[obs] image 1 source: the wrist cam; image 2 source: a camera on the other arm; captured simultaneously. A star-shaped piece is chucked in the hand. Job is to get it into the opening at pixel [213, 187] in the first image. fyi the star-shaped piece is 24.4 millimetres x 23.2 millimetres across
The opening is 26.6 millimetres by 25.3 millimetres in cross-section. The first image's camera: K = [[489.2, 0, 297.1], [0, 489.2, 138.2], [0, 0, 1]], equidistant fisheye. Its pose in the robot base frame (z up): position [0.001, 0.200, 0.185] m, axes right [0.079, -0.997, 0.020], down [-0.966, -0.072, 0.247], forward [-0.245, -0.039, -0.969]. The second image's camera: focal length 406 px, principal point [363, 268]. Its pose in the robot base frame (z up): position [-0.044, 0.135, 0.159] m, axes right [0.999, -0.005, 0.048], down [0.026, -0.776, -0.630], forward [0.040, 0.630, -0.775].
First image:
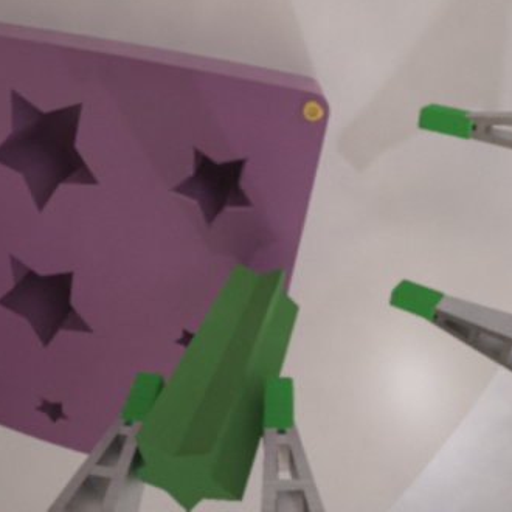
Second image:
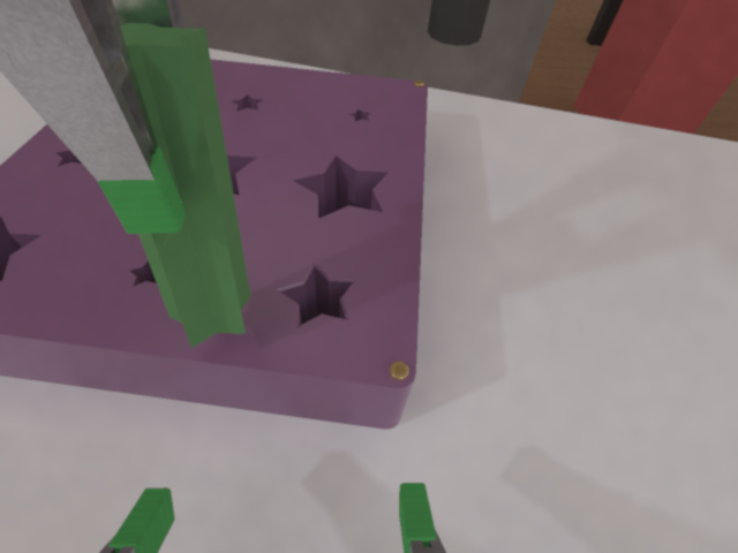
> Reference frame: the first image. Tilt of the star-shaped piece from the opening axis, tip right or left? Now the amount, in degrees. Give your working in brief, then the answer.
Tip at [261, 293]
50 mm back along its center line: [216, 397]
If it were straight, that would be at [252, 404]
The difference has a component of 36.9 px left
At about 4.3 px/mm, that's 36.9 / 4.3 = 8.6 mm
Its back end leans asin(8.6 / 50) = 10° that way, so its tip points right
=> Right, 10°
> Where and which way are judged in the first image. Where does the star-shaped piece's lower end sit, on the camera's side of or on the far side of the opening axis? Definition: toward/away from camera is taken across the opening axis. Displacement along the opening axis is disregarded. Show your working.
The first image: tip at [261, 293], opening at [213, 187]
The second image: tip at [213, 315], opening at [318, 294]
Let g be the gap along the axis, d the offset away from the first image's camera, and s the offset to the right in the first image
s ≈ 21.9 mm
In the first image it looks 25.7 mm out along the axis: 0.37 g + 0.91 d - 0.17 s = 25.7
In the second image it looks -4.2 mm out along the axis: 0.58 g + 0.22 d - 0.79 s = -4.2
Solving: g = 12.2 mm, d = 27.4 mm
=> Far side
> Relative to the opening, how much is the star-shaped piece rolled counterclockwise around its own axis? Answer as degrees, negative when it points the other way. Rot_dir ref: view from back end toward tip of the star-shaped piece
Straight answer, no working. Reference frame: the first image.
12
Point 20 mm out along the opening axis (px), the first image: [203, 211]
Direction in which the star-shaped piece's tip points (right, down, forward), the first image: [0.15, -0.22, 0.96]
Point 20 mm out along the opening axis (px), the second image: [316, 258]
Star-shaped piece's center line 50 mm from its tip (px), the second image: [173, 165]
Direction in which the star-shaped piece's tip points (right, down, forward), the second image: [-0.06, 0.75, 0.66]
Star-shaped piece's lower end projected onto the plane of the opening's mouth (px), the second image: [222, 335]
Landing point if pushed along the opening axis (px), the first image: [263, 274]
